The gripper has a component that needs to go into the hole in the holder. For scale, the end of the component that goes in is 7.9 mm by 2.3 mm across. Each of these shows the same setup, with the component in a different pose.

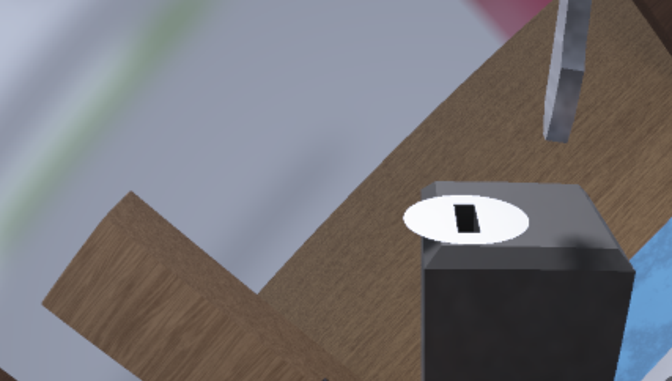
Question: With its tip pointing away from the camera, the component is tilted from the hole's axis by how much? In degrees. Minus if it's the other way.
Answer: -1
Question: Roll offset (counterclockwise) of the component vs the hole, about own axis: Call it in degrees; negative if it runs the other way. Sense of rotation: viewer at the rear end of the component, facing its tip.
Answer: -5
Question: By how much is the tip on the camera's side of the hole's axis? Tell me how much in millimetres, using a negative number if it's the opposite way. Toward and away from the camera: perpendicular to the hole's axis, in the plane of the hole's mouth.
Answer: +0.7

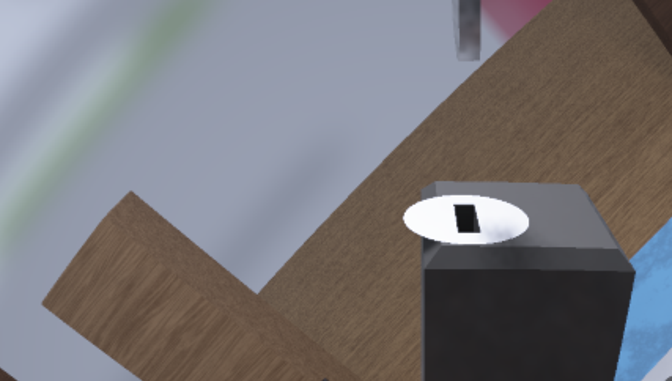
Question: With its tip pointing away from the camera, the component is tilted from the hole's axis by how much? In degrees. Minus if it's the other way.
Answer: +4
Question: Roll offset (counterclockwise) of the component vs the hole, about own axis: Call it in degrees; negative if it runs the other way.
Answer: +2
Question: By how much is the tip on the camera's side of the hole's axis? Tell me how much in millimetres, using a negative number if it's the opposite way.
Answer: -5.1

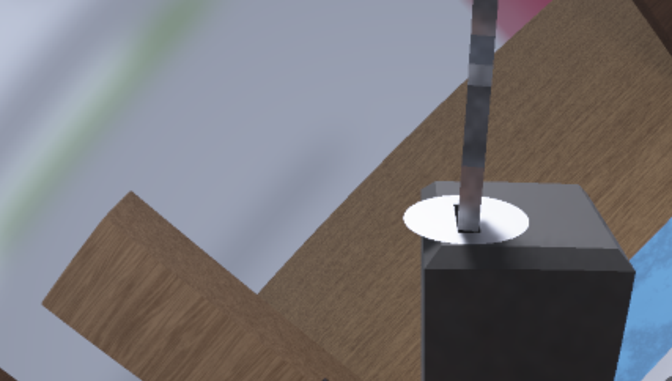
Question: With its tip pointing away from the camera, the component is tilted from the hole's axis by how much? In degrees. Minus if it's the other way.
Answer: +1
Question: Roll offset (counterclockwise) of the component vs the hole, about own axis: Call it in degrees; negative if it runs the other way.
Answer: -7
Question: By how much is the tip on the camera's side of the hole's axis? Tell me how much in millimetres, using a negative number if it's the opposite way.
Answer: +2.7
